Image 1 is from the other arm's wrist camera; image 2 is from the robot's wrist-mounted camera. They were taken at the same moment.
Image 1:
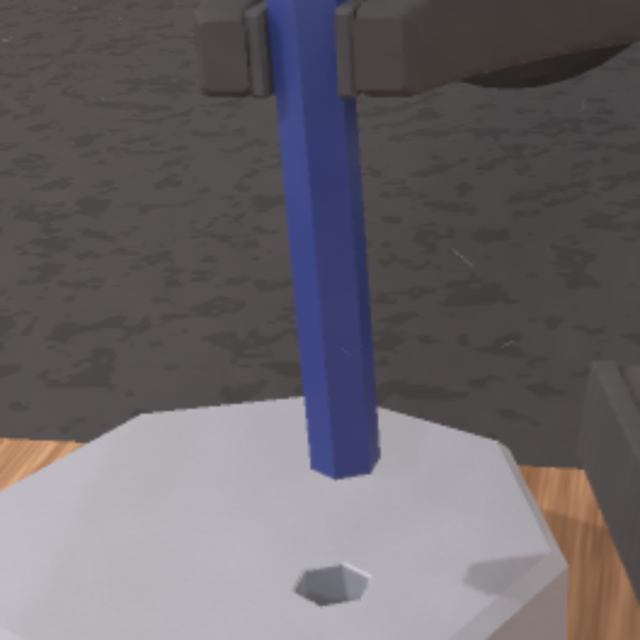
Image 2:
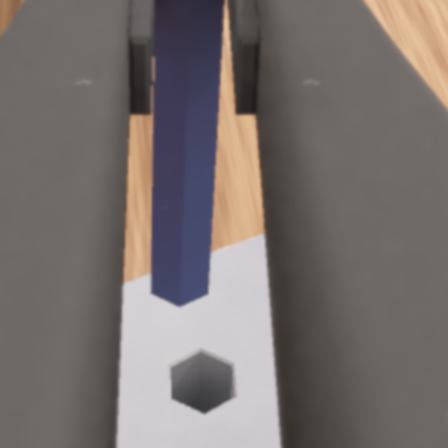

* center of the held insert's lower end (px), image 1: (345, 463)
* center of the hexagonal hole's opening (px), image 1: (332, 583)
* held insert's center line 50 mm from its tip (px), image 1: (311, 36)
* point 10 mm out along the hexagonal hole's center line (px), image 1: (327, 515)
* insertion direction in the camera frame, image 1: [0.10, 0.88, 0.46]
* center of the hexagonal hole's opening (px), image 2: (202, 380)
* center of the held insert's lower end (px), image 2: (179, 280)
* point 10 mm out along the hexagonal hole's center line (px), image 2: (203, 331)
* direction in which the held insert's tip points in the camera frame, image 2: [-0.02, 0.84, 0.54]
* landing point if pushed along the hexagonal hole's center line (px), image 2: (178, 373)
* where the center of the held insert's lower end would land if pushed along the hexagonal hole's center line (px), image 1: (353, 591)
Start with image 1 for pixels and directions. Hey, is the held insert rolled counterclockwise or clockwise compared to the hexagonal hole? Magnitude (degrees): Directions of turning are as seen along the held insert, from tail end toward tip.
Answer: clockwise, 2 degrees
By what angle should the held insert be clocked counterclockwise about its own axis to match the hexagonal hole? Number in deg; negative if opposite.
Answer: 2
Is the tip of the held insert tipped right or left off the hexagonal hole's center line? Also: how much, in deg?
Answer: right, 1 degree
